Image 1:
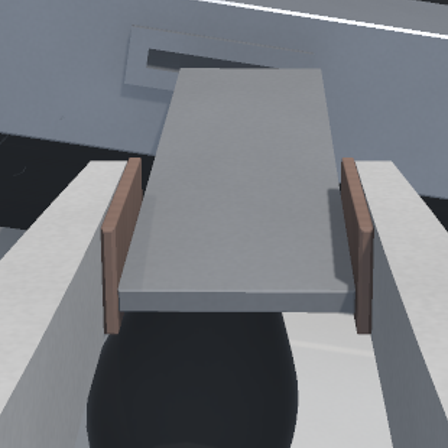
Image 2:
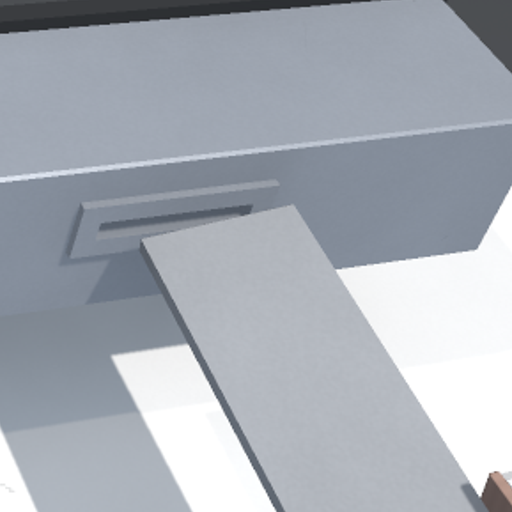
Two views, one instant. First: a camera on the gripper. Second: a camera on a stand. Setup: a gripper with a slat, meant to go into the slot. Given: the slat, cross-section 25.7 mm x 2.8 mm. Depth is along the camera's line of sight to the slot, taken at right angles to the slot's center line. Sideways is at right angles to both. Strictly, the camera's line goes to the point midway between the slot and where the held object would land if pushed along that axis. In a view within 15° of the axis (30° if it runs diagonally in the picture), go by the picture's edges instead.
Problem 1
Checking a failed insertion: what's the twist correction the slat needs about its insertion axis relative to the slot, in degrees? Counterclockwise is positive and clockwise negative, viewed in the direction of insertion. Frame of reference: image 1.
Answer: -9°
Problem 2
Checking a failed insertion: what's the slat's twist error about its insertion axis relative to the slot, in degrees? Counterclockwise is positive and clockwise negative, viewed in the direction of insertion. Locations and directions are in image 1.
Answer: 9°
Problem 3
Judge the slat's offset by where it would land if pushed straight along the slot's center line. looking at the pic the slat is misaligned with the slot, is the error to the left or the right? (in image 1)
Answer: to the right
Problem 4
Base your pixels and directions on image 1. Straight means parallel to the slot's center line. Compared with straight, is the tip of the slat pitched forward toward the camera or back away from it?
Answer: The tip is pitched forward toward the camera.
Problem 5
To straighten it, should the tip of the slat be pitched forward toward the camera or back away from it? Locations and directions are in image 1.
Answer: The tip should be pitched back away from the camera.
